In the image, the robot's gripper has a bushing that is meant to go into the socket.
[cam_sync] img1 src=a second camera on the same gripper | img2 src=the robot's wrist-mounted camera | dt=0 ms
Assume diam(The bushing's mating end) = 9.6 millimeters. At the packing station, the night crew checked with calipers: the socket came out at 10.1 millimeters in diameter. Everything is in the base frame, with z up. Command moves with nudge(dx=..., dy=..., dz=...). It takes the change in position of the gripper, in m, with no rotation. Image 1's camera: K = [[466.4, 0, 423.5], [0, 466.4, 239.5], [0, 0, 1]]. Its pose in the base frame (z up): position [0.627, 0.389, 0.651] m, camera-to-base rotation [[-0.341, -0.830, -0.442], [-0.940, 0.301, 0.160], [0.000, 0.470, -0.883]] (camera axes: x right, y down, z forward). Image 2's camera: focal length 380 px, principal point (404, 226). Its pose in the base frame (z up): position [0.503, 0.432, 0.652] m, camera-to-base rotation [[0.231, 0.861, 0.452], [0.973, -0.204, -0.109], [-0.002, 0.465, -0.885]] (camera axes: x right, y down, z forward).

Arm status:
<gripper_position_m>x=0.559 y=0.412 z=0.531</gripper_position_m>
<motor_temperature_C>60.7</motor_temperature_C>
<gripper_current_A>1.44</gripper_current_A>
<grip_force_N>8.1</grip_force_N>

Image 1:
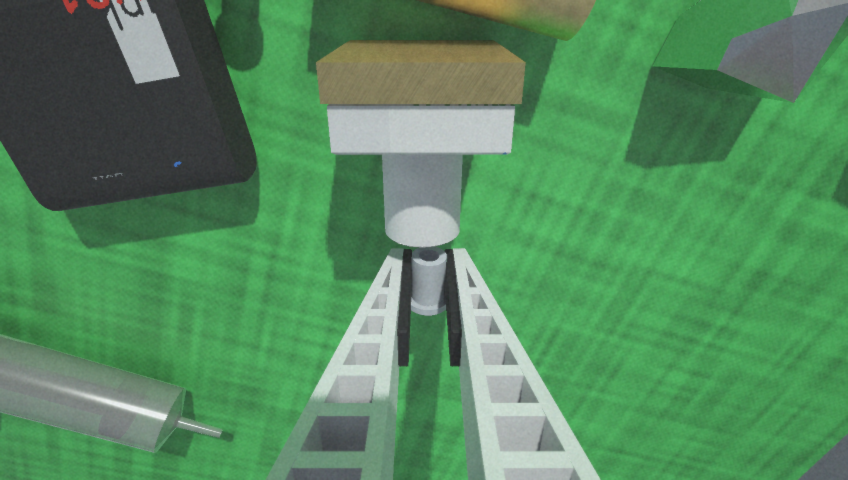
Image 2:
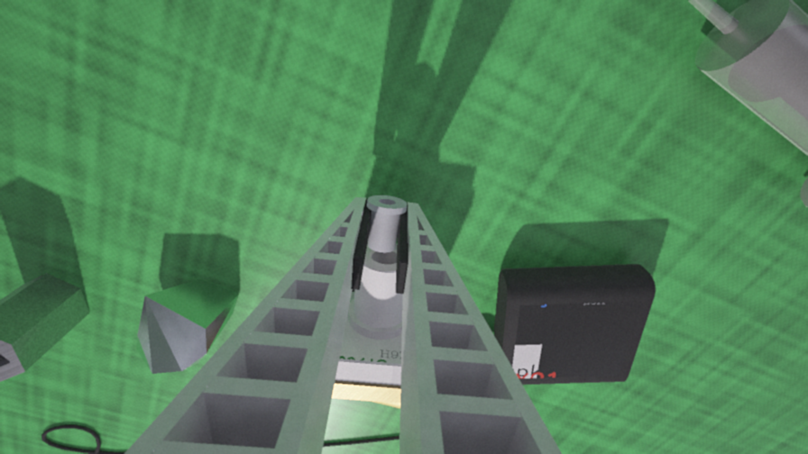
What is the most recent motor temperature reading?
60.7 C
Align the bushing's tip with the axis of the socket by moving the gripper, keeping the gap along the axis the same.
nudge(dx=0.001, dy=0.002, dz=-0.004)
